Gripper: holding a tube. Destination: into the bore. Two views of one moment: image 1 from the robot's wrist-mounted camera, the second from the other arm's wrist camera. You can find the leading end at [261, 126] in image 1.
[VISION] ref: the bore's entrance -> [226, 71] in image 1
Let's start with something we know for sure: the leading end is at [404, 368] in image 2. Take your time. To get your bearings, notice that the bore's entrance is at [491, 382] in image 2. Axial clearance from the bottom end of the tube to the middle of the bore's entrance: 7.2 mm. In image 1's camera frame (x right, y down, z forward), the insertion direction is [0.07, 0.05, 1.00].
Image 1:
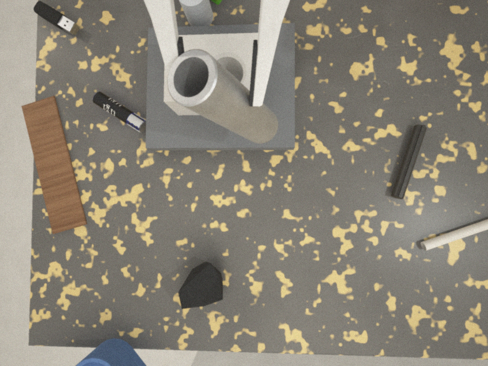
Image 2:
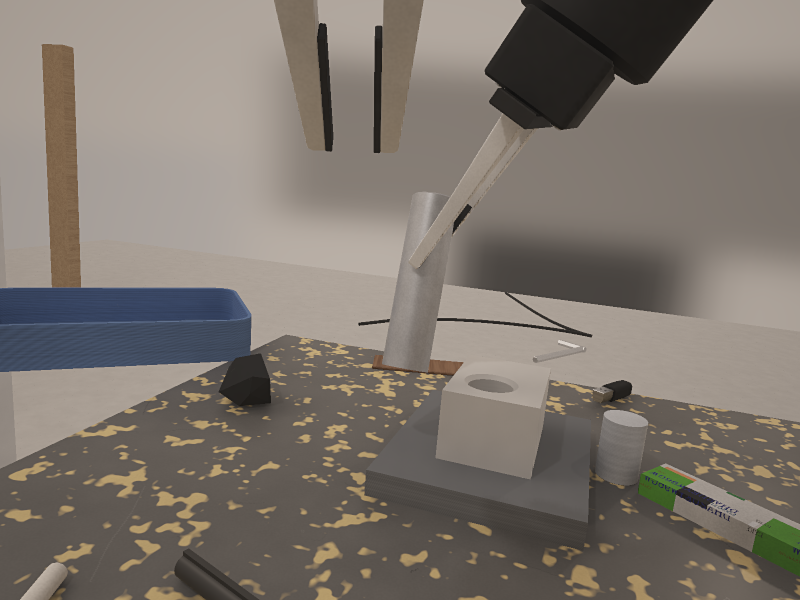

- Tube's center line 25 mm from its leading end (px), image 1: [245, 115]
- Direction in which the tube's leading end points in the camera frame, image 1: [0.37, 0.05, 0.93]
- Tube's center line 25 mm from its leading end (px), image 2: [414, 313]
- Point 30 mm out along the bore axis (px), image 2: [498, 320]
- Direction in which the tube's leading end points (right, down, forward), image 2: [-0.18, 0.98, -0.09]
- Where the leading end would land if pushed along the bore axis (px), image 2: [403, 383]
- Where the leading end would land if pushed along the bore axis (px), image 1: [261, 128]
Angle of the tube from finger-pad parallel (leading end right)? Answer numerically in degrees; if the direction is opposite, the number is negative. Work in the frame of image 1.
24
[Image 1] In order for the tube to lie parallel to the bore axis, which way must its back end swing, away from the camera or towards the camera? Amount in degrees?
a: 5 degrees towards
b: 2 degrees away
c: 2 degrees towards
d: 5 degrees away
a
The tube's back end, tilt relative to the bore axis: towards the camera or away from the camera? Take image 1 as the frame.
Away
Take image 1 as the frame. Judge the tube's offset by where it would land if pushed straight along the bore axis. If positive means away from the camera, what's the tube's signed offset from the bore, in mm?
-40.2 mm
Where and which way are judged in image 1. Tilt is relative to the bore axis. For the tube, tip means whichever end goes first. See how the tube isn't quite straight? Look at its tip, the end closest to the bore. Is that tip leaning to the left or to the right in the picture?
Right
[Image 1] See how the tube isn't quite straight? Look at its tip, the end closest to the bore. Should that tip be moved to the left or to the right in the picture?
Left
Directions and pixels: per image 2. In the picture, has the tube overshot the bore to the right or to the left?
It has overshot to the left.
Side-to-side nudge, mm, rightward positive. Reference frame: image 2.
39.8 mm
